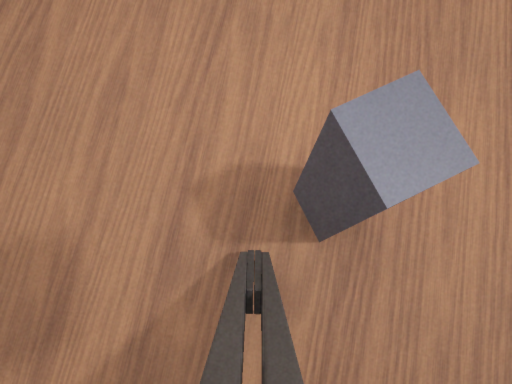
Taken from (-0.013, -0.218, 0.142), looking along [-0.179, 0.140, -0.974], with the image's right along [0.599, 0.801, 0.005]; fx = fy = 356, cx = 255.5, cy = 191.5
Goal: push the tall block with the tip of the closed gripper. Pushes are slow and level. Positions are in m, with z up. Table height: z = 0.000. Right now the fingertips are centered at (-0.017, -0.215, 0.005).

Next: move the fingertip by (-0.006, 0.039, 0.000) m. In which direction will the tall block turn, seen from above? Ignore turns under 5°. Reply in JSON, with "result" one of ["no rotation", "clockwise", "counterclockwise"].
{"result": "clockwise"}

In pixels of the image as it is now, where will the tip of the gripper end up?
(325, 188)

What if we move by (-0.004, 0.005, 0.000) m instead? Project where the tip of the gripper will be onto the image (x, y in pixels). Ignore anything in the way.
(259, 244)

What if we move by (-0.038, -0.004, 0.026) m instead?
(173, 169)
